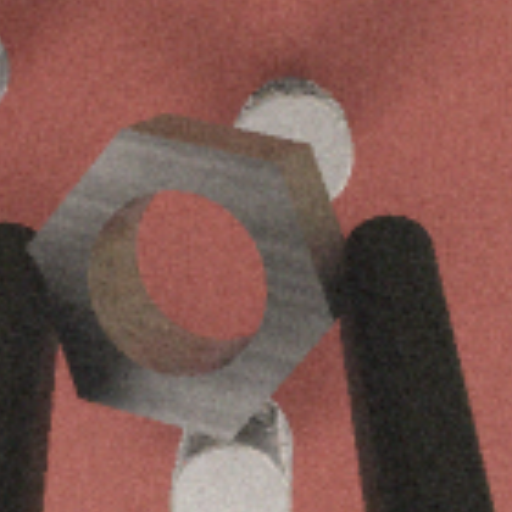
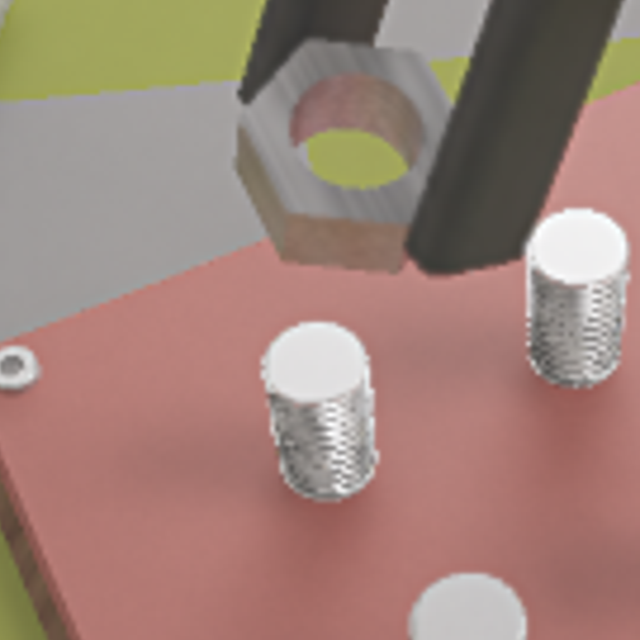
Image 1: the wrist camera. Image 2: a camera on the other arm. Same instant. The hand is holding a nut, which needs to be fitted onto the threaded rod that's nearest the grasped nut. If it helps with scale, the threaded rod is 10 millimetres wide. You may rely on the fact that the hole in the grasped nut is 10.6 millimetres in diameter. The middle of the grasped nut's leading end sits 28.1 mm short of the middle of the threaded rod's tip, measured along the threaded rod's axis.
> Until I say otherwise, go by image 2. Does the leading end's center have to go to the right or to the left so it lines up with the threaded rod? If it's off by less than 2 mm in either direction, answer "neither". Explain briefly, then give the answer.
Leading end at (347, 184), threaded rod at (314, 361)
Gap along the axis ≈ 28.1 mm
Pushed straight on, it lands at (366, 378)
Its miss has a component of 49.6 px to the right
Scale that way ≈ 10.76 px/mm
Offset = 49.6 / 10.76 = 4.6 mm
So: left
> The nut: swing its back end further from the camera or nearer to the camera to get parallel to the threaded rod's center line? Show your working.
If it were straight, the nut would be seen about 40° from end-on
It's seen about 30° from end-on
Its back end leans 40 - 30 = 10° nearer to the camera, so its leading end points further from the camera
So: further
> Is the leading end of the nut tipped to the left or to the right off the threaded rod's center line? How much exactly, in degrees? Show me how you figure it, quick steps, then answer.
Leading end at (347, 184)
10 mm back along its center line: (358, 119)
If it were straight, that would be at (339, 101)
The difference has a component of 17.1 px to the right
At about 12.91 px/mm, that's 17.1 / 12.91 = 1.3 mm
Its back end leans asin(1.3 / 10) = 7° that way, so its leading end points to the left
So: 7 deg left
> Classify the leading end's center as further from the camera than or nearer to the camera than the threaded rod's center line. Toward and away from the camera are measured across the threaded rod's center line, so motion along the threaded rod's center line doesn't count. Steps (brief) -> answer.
Leading end at (347, 184), threaded rod at (314, 361)
Gap along the axis ≈ 28.1 mm
Pushed straight on, it lands at (366, 378)
Its miss has a component of 22.5 px nearer to the camera
Scale that way ≈ 8.71 px/mm
Offset = 22.5 / 8.71 = 2.6 mm
So: nearer
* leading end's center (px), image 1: (217, 254)
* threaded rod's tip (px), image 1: (291, 154)
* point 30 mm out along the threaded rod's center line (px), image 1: (291, 216)
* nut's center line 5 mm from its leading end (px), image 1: (193, 270)
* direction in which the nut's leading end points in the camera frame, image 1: [0.32, -0.04, 0.95]
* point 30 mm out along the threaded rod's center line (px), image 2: (286, 152)
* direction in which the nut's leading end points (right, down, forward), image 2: [-0.04, 0.65, 0.76]
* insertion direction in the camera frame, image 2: [0.10, 0.77, 0.63]
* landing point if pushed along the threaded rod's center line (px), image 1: (233, 188)
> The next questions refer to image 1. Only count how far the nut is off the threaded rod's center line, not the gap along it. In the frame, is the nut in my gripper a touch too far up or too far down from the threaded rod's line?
down
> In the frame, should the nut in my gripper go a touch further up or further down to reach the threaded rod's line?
up
